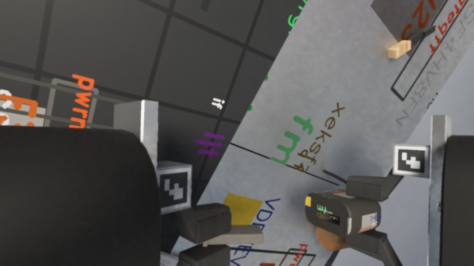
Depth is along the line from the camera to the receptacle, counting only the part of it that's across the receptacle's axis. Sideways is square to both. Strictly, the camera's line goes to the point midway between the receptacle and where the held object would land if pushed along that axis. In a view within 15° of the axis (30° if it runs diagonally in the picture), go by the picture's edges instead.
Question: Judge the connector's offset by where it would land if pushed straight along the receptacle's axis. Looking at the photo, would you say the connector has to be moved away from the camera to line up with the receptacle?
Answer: No

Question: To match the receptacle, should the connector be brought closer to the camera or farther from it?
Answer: Closer

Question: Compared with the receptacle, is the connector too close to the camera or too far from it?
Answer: Too far

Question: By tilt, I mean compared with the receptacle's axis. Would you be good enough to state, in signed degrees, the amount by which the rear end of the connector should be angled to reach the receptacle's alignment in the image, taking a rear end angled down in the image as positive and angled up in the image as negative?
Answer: +10°

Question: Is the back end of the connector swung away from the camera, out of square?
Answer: Yes

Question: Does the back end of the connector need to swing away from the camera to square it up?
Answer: No
